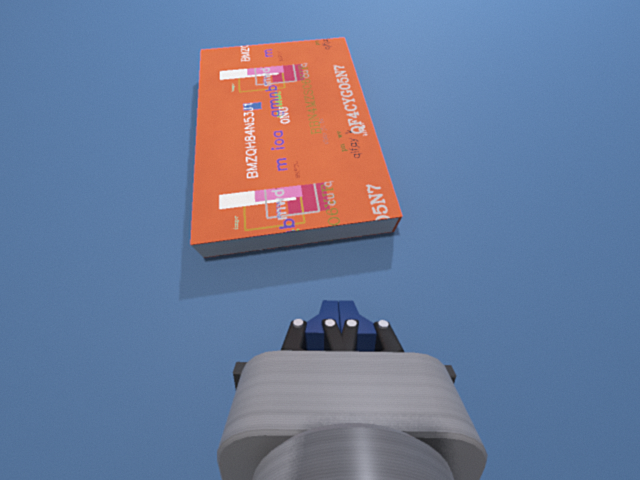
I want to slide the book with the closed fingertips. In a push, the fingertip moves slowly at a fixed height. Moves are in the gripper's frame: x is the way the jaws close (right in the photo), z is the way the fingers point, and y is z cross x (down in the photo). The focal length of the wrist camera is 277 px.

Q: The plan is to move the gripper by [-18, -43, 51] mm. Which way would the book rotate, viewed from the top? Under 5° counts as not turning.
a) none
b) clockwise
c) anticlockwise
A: a

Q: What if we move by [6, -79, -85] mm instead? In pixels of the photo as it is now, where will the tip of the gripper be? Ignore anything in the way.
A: [420, 258]
